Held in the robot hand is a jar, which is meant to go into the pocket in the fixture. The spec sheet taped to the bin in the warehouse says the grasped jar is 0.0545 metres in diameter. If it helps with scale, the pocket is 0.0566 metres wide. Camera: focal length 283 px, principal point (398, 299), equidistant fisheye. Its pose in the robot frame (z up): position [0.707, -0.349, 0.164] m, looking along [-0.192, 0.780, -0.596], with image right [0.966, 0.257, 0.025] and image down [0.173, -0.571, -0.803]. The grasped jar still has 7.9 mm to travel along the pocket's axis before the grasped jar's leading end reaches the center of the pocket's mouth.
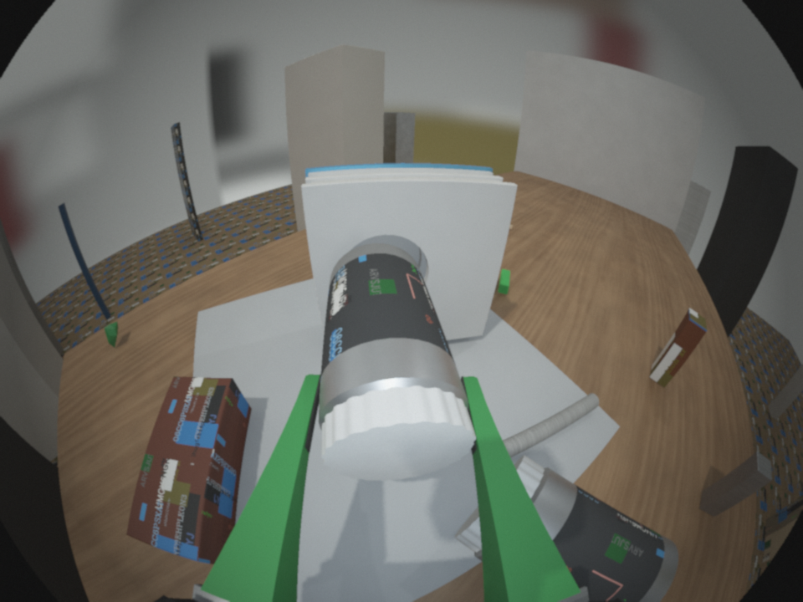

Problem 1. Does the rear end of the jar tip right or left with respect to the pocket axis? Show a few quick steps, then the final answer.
Leading end at (375, 283)
50 mm back along its center line: (383, 343)
If it were straight, that would be at (388, 343)
The difference has a component of 5.2 px left
At about 2.19 px/mm, that's 5.2 / 2.19 = 2.4 mm
Its rear end leans asin(2.4 / 50) = 3° that way, so its leading end points right
Answer: left
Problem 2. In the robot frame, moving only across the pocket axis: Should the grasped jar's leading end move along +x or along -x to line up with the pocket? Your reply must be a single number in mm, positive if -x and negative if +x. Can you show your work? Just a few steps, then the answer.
Move right ≈ 6.2 mm, along [0.89, 0.42, 0.19]
Move farther from the camera ≈ 1.9 mm, along [0.17, 0.08, -0.98]
x: 6.2 × 0.89 + 1.9 × 0.17 = 5.8 mm
Answer: -5.8
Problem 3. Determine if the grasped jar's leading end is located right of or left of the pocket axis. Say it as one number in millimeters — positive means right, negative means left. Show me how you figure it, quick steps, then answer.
Leading end at (375, 283), pocket at (384, 276)
Gap along the axis ≈ 7.9 mm
Pushed straight in, it lands at (374, 276)
Its miss has a component of 10.0 px left
Scale that way ≈ 1.62 px/mm
Offset = 10.0 / 1.62 = 6.2 mm
Answer: -6.2
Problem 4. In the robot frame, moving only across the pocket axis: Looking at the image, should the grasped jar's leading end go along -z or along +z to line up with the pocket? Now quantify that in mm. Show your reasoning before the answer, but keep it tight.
Move right ≈ 6.2 mm, along [0.89, 0.42, 0.19]
Move farther from the camera ≈ 1.9 mm, along [0.17, 0.08, -0.98]
z: 6.2 × 0.19 + 1.9 × -0.98 = -0.7 mm
Answer: 0.7 mm -z
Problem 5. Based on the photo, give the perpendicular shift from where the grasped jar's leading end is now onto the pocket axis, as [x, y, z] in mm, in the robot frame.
[5.8, 2.8, -0.7]
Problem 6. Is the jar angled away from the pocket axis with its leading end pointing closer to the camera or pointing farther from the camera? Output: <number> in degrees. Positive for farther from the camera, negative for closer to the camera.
+1
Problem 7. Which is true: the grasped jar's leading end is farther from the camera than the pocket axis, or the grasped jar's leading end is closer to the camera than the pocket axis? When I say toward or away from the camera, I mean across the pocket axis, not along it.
closer
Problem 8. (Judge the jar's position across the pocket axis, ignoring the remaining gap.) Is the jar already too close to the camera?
Yes
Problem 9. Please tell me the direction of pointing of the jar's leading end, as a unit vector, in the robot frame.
[-0.38, 0.92, 0.00]
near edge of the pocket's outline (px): (375, 236)
